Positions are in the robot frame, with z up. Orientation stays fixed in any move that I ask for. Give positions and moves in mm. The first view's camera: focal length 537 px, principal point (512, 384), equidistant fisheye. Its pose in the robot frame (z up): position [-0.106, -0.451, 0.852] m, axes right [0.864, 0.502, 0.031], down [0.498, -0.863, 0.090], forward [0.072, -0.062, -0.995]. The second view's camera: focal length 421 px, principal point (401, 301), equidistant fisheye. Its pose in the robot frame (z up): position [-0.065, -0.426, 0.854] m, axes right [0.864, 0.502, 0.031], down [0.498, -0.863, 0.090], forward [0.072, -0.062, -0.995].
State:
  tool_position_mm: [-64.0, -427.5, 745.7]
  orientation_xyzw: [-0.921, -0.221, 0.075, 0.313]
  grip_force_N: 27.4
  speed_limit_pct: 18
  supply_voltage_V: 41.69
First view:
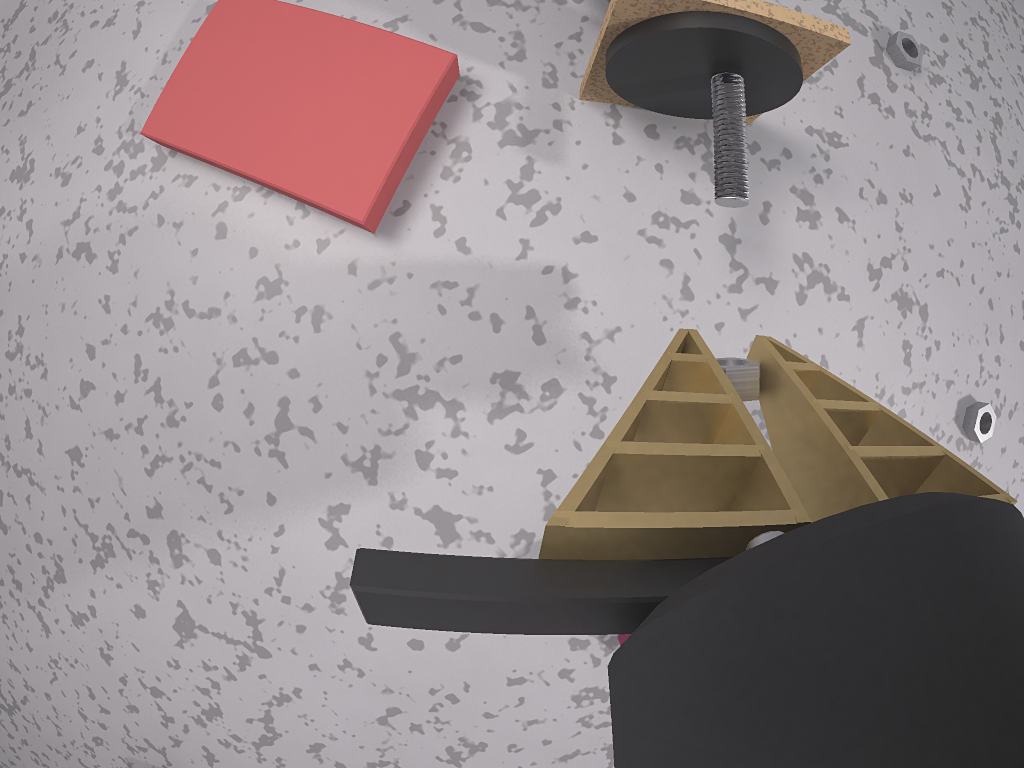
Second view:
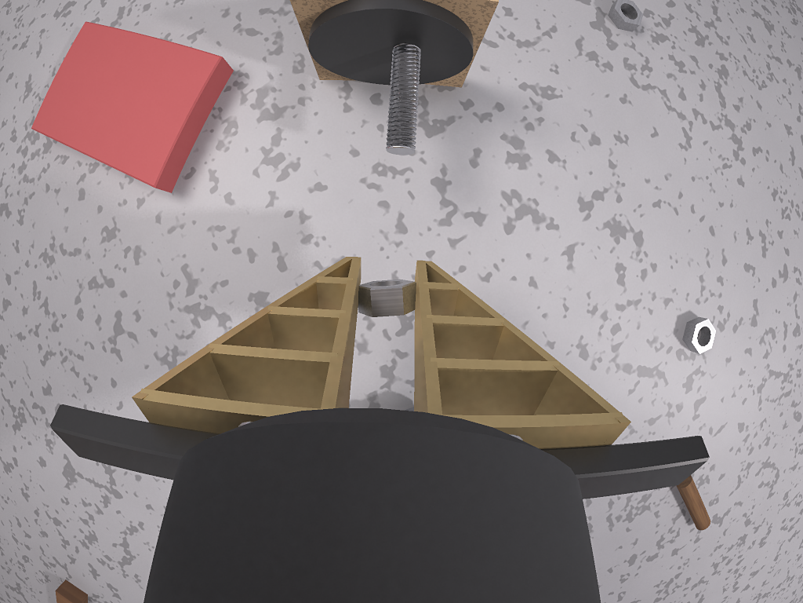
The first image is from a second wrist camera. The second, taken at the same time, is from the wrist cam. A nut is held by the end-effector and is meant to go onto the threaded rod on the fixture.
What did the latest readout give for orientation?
[-0.921, -0.221, 0.075, 0.313]
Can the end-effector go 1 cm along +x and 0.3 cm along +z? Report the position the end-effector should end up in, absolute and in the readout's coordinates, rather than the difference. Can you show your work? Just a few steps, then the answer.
Now at [-64.0, -427.5, 745.7]
Move by [10.0, 0.0, 3.0]
x: -64.0 + 10.0 = -54.0
y: -427.5 + 0.0 = -427.5
z: 745.7 + 3.0 = 748.7
Answer: [-54.0, -427.5, 748.7]
